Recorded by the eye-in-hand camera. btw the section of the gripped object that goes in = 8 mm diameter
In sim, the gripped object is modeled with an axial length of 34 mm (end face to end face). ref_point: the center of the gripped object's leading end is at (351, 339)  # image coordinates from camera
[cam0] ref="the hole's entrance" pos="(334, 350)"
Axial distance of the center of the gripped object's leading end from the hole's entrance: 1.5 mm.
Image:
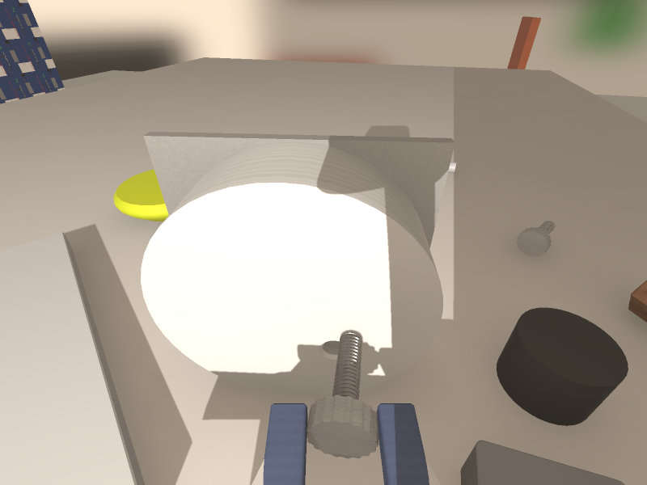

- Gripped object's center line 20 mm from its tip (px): (345, 392)
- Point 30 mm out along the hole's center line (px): (330, 437)
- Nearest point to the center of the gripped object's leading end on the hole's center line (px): (334, 353)
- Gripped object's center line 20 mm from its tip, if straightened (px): (351, 394)
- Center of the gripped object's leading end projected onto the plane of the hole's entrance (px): (351, 335)
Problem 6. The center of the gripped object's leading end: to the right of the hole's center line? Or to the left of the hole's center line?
Right
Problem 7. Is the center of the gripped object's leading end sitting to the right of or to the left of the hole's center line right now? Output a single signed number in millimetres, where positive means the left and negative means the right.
-5.9
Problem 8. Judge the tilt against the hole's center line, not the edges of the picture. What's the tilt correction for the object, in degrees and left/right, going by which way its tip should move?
5° left
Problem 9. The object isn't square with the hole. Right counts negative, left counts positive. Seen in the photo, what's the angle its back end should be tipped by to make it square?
-5°
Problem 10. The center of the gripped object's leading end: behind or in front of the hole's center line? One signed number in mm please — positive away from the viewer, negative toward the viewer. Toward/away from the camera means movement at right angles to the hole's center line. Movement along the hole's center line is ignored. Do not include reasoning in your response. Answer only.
-8.7
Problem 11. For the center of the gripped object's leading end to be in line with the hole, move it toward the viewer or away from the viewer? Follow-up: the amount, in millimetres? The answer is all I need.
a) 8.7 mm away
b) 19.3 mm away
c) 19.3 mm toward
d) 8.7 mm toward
a
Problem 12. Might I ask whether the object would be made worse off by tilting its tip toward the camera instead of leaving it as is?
No
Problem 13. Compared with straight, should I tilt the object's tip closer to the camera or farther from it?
Closer to the camera.
